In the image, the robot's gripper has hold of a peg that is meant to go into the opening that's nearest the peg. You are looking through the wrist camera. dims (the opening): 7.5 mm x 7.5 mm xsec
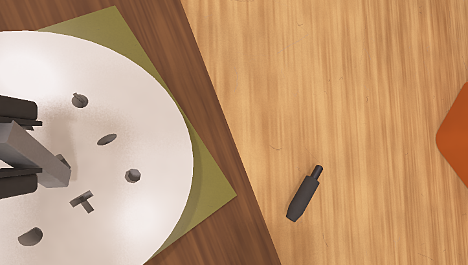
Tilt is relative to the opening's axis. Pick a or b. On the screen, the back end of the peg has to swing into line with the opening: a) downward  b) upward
a

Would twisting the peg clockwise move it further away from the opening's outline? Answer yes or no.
Yes

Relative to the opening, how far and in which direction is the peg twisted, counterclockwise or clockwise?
It's twisted 33° clockwise.

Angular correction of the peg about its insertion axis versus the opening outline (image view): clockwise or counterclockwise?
counterclockwise

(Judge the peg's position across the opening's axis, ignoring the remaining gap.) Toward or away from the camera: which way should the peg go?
Away from the camera

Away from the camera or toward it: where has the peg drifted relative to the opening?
Toward it

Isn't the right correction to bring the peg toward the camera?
No

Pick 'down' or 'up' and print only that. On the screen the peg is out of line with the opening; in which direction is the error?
down

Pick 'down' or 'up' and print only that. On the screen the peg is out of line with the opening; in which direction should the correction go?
up

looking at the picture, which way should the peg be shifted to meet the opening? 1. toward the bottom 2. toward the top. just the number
2

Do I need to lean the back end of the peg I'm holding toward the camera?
Yes.
